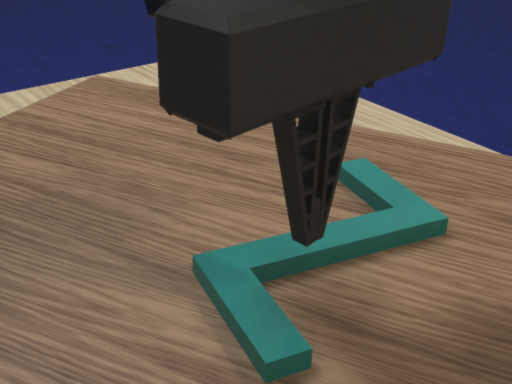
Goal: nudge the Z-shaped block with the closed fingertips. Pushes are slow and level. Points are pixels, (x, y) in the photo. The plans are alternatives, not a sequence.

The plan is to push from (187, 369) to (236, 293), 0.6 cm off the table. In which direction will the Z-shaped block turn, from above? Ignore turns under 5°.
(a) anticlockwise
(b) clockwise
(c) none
c

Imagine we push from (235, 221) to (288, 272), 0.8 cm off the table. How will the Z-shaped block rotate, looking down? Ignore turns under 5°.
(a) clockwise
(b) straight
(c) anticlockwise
c

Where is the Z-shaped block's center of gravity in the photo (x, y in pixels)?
(326, 244)

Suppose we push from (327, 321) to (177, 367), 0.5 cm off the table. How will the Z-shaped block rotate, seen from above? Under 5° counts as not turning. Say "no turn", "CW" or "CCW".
CW

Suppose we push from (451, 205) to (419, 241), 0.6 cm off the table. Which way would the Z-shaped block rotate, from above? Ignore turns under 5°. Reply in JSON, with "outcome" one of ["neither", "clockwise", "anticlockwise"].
{"outcome": "clockwise"}

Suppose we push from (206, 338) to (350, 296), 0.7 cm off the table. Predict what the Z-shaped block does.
It slides, and turns counterclockwise by about 20° (seen from above).
